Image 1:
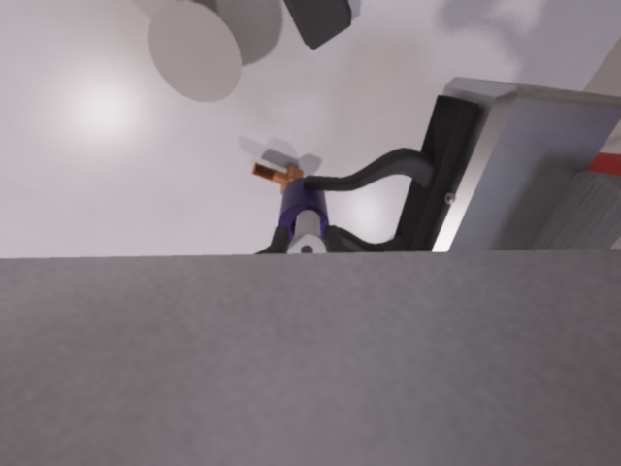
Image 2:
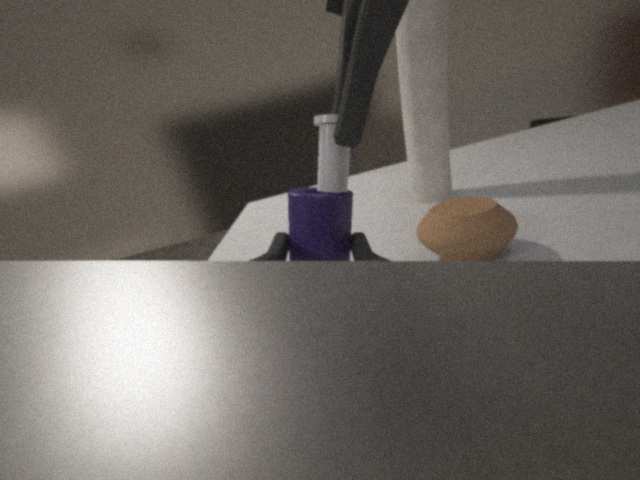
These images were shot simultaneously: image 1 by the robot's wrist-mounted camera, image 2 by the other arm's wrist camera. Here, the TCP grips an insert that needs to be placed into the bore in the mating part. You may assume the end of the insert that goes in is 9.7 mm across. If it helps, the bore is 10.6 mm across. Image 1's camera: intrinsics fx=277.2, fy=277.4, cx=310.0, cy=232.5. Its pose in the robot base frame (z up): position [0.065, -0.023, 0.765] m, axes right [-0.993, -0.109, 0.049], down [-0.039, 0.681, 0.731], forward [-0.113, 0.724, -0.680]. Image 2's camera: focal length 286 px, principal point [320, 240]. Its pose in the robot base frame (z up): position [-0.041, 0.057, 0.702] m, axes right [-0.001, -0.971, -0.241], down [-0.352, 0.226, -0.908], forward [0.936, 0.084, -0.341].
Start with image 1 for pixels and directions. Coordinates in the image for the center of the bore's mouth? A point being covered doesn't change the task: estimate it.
[303, 227]
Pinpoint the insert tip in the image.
[308, 220]
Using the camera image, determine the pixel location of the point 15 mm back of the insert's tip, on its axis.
[307, 239]
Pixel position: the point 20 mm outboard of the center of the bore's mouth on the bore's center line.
[303, 256]
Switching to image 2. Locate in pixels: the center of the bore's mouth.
[320, 191]
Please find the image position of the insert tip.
[332, 190]
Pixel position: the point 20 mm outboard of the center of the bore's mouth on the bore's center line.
[321, 126]
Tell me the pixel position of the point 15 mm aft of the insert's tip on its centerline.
[334, 142]
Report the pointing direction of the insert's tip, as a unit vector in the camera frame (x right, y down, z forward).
[-0.04, 0.96, 0.26]
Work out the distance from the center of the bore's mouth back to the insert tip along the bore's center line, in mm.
0 mm
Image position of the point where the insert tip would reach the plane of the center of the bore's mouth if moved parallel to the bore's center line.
[332, 191]
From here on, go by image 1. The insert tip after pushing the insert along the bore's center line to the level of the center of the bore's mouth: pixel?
[308, 220]
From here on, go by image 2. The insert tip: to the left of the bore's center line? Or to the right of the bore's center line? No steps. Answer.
right
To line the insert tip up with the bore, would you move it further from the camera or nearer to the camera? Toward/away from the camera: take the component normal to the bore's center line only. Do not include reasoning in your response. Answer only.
further
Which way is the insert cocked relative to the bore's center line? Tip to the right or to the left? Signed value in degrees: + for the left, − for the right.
1
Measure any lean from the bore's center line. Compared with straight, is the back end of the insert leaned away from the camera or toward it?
Away from the camera
